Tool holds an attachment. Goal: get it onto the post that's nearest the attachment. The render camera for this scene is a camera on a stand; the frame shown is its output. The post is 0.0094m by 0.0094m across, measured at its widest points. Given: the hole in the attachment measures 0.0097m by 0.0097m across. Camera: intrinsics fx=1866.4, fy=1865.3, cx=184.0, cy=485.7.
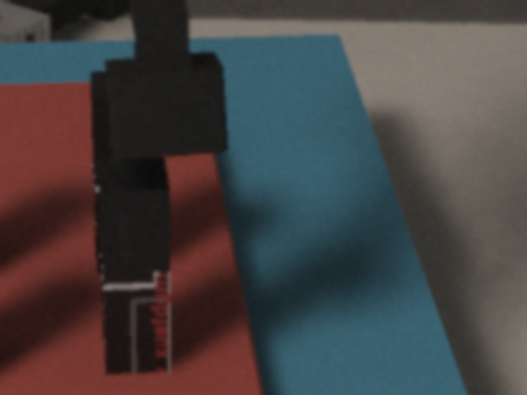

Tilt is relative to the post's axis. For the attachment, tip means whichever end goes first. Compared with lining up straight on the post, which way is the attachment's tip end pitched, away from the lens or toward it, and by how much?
Toward the lens, 16°
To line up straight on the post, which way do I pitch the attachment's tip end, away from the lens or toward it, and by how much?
Away from the lens, 16°
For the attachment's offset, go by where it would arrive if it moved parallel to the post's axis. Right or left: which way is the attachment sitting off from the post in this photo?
right
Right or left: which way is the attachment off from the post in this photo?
It's off to the right.
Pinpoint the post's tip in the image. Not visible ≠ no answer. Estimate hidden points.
[133, 174]
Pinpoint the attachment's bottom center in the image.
[168, 145]
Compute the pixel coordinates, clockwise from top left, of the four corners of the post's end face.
[98, 159], [165, 157], [170, 189], [101, 192]
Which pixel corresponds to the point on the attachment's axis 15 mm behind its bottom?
[160, 34]
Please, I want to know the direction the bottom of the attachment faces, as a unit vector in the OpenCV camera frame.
[0.07, 0.93, 0.37]
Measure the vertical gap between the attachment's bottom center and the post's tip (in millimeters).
4.4 mm
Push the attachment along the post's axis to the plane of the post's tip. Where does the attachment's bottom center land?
[168, 174]
